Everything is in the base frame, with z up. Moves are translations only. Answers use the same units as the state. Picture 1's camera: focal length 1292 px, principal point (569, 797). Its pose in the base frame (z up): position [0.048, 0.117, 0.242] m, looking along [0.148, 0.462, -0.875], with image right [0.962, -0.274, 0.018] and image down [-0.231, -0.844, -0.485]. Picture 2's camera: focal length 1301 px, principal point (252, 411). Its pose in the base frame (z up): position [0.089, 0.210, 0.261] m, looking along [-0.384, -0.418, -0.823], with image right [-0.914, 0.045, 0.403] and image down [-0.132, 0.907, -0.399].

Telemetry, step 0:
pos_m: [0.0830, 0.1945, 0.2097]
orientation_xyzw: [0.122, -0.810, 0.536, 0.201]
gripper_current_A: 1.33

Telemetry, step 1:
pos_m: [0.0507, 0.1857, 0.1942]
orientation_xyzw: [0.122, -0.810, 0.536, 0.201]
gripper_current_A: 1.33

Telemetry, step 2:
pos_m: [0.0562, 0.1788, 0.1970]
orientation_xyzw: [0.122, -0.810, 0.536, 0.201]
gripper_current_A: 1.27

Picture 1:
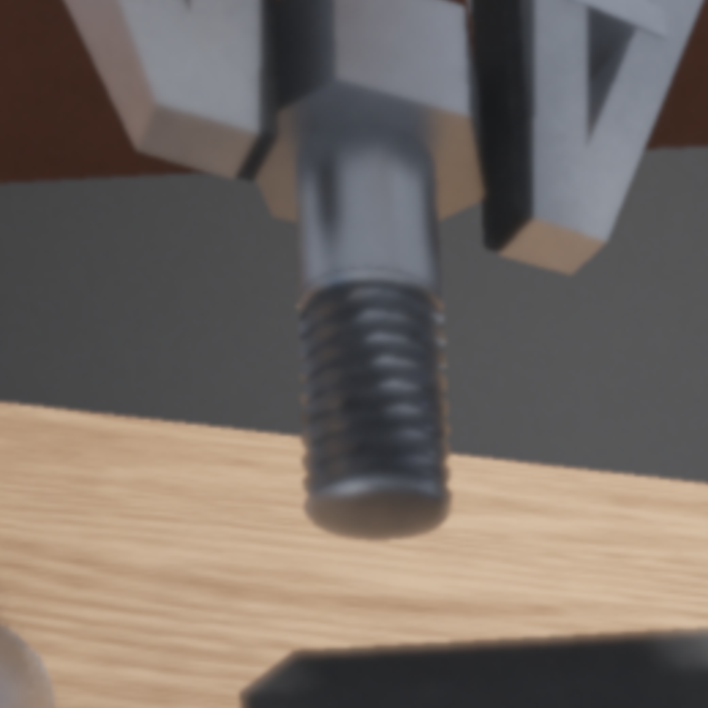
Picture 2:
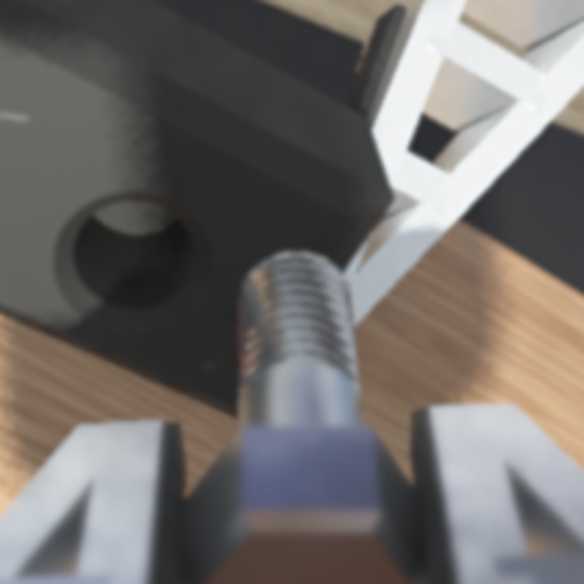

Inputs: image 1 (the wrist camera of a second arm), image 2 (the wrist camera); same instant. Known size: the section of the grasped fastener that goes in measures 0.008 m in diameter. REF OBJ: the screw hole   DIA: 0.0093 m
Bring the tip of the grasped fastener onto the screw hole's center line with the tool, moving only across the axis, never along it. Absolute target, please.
[0.0665, 0.1795, 0.1916]

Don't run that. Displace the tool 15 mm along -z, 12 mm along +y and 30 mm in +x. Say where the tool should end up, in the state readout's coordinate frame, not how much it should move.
[0.0862, 0.1908, 0.1820]

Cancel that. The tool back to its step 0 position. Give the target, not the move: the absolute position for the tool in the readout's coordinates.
[0.0830, 0.1945, 0.2097]
